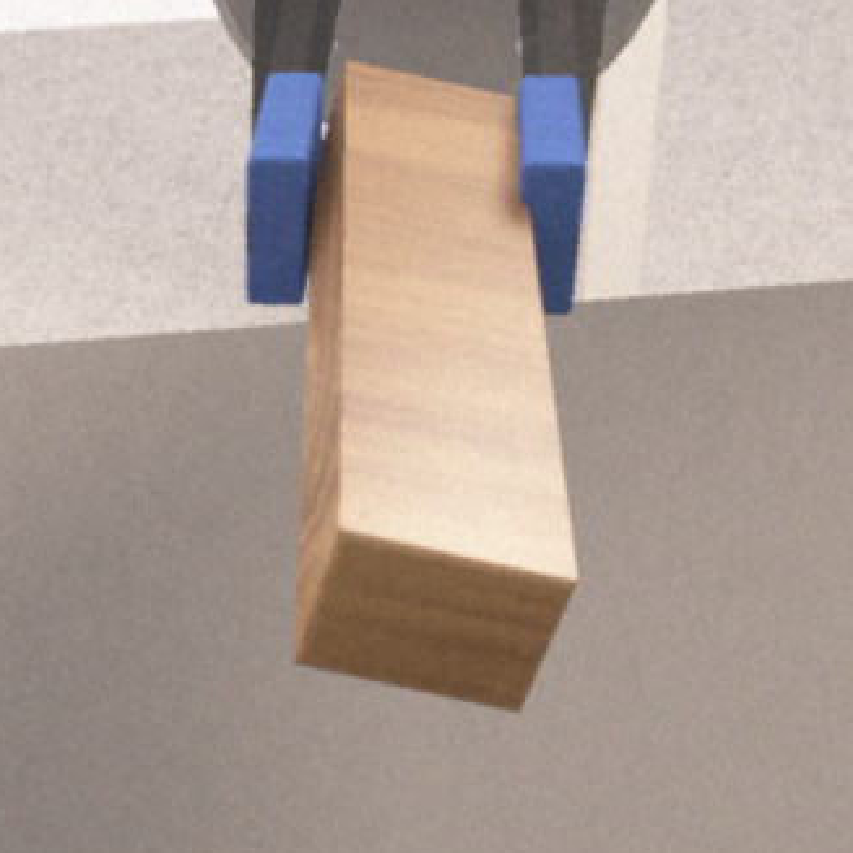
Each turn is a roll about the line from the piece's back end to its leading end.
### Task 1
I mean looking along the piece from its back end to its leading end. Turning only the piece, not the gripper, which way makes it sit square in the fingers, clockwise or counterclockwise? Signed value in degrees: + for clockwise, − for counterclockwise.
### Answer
+13.7

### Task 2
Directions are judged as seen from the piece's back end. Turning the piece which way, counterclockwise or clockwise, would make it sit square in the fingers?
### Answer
Clockwise

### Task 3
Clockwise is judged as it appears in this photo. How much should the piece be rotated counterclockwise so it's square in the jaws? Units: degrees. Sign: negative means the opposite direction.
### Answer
+13.7

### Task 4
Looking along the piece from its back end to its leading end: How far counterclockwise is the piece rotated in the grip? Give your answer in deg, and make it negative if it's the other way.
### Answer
+13.7
